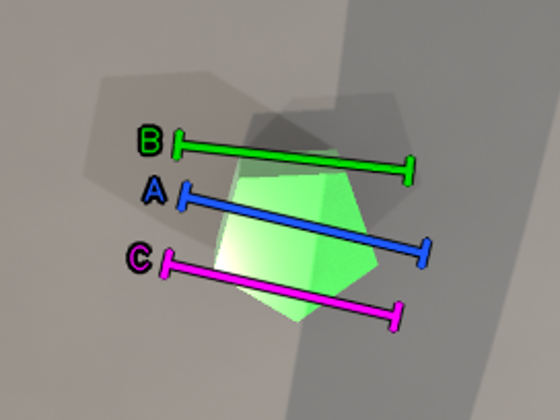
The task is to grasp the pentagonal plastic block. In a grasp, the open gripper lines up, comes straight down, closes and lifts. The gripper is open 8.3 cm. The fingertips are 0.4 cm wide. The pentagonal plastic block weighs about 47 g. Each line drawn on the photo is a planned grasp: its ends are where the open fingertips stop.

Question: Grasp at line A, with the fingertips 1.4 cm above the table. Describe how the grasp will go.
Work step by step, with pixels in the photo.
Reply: Open fingertips: (184, 196) and (424, 253)
Way in: clear.
The fingers overlap it by 1.4 cm from their tips.
Width at the pads: 4.9 cm
Once gripped, the pads press on it about 10° from head-on.
Weight: about 47 g
Center of mass: (292, 228), 0.3 cm horizontally from the middle of where it's gripped
The pads can hold that.
Answer: It's held firmly, and lifts cleanly.
